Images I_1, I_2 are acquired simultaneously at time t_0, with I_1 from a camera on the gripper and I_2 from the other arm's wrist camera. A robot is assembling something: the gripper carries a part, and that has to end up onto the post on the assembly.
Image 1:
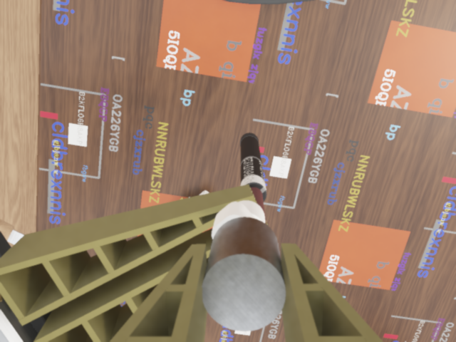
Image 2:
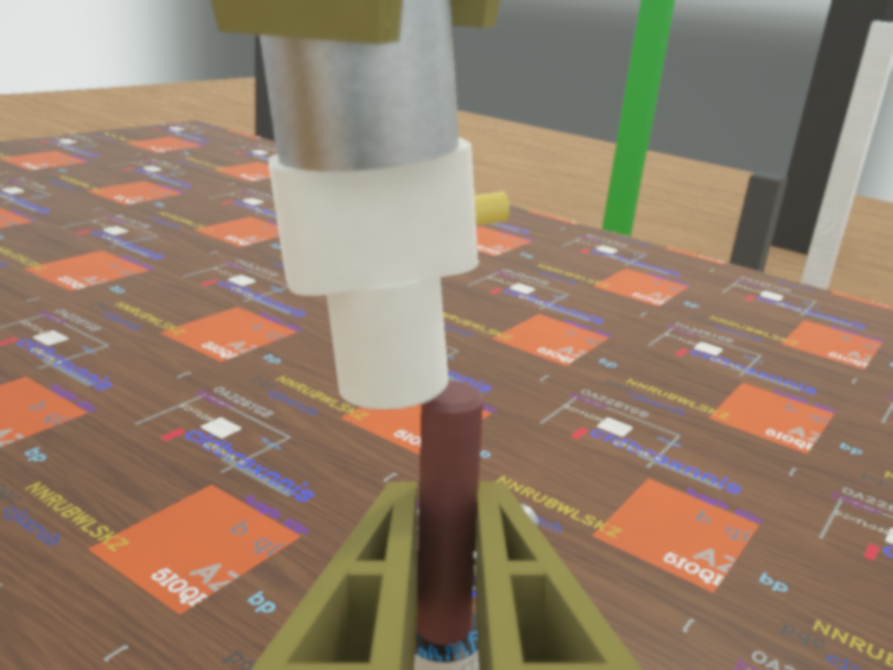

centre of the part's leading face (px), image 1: [246, 218]
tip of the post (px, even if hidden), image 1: [256, 232]
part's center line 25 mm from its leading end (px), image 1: [245, 244]
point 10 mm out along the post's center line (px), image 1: [257, 245]
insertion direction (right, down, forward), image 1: [0.03, -0.31, 0.95]
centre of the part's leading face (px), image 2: [393, 385]
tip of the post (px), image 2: [452, 391]
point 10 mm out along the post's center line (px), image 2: [455, 315]
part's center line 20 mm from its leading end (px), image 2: [376, 223]
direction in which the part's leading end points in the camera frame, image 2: [0.07, 0.92, 0.39]
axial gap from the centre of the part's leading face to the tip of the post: 1.1 mm
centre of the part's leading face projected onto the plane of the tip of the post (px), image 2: [393, 393]
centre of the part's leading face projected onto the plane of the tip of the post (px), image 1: [246, 216]

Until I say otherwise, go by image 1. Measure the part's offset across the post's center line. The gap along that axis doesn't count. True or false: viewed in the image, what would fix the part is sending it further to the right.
True

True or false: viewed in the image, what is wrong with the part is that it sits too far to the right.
False

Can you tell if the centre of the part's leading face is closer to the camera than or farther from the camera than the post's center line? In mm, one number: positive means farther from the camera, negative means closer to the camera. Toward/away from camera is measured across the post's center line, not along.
-6.2

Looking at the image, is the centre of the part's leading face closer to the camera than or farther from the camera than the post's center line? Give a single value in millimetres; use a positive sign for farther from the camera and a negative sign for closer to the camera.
-6.2

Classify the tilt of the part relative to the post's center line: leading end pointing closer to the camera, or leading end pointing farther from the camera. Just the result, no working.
farther

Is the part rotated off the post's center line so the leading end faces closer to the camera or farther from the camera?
farther
